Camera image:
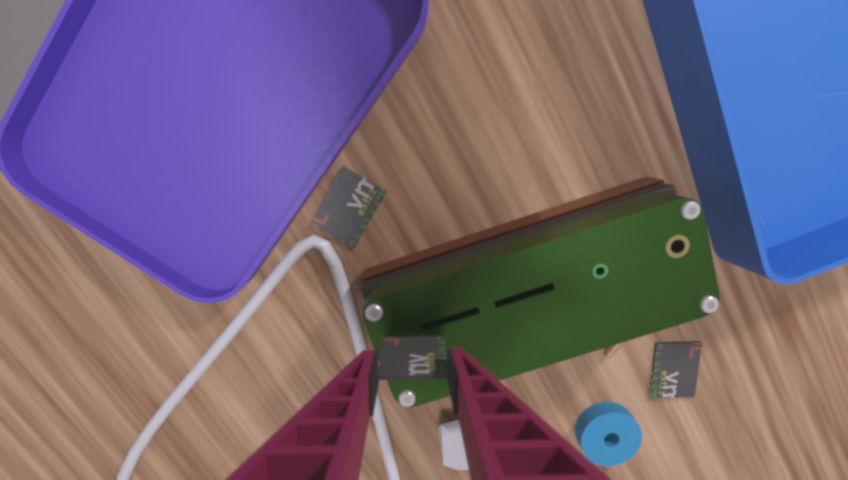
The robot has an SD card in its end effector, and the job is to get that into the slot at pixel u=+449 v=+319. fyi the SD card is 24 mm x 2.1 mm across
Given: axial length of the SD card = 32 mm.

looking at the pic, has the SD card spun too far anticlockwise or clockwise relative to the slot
clockwise
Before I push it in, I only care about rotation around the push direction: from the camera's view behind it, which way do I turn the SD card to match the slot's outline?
Counterclockwise
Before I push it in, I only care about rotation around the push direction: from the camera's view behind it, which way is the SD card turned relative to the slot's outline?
Clockwise
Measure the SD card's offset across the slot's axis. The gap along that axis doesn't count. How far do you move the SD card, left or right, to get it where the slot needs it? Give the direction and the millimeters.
15.0 mm right
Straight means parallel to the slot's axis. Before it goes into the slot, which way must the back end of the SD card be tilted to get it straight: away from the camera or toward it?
The back end must be tilted 2.6° away from the camera.
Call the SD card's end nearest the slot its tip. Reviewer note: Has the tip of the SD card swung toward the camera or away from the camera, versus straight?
The tip has swung 2.6° away from the camera.
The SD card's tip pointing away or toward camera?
away
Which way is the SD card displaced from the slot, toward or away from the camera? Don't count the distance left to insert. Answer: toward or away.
away
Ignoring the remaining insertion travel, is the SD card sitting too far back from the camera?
Yes.
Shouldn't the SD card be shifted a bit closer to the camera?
Yes
